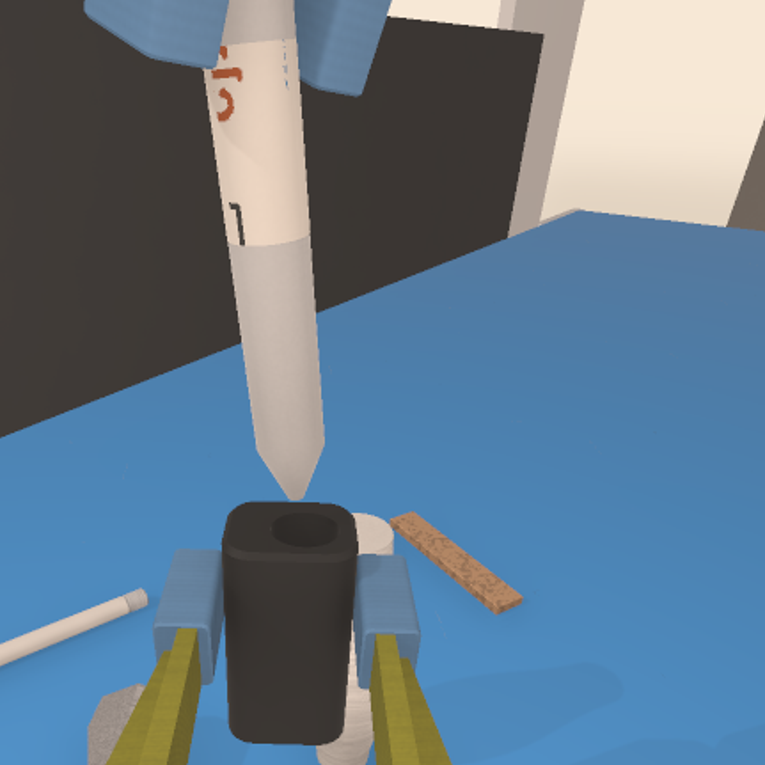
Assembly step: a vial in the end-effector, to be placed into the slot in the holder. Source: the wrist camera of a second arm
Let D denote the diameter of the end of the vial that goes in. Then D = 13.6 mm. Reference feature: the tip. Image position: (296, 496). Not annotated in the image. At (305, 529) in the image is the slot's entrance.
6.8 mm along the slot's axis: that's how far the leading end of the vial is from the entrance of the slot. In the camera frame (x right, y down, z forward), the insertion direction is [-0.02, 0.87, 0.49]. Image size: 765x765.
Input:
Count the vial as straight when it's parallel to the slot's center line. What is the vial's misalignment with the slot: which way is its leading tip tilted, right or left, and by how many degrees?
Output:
Right, 6.2 degrees
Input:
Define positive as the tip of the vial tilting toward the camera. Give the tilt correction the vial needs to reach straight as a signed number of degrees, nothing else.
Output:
5.9
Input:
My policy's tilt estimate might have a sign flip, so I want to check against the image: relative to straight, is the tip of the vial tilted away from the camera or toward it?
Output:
The tip is tilted away from the camera.
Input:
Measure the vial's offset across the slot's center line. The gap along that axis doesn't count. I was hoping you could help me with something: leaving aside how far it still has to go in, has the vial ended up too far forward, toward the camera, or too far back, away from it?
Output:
back
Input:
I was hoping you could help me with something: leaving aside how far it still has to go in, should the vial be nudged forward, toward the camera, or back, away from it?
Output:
forward
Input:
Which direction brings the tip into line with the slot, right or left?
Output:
Right
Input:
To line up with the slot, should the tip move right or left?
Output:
Right
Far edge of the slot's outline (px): (305, 512)
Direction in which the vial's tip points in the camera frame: [0.09, 0.81, 0.57]
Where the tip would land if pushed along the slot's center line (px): (295, 524)
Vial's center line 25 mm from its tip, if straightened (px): (298, 378)
